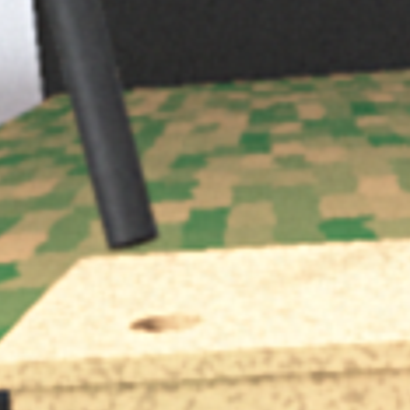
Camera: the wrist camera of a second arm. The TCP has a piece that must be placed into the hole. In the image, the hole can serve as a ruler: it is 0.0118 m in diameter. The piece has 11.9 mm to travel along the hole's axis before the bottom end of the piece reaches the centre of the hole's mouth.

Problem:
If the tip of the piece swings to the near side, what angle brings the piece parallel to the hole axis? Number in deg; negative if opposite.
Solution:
-19
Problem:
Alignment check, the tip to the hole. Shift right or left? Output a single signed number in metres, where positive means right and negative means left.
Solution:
0.004
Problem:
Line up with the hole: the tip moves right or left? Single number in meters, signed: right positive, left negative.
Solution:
0.004
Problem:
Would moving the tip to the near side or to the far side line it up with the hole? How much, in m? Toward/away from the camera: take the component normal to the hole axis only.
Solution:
Can't tell exactly from this view: probably between 0.008 m to the near side and 0.003 m to the far side. I'd look again from closer, or from another side.
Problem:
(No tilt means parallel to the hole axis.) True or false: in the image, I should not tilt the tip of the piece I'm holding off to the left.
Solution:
False
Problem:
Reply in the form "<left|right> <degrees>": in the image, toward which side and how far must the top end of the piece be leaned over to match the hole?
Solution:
right 9
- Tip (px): (133, 243)
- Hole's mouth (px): (167, 322)
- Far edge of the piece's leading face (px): (135, 247)
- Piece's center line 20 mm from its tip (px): (101, 117)
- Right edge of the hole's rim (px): (206, 319)
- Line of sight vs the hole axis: 77 deg
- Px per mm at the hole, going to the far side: 1.5
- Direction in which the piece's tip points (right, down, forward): [0.25, 0.97, -0.06]
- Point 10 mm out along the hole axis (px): (161, 257)
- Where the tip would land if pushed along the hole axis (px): (141, 319)
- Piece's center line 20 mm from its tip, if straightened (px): (121, 110)
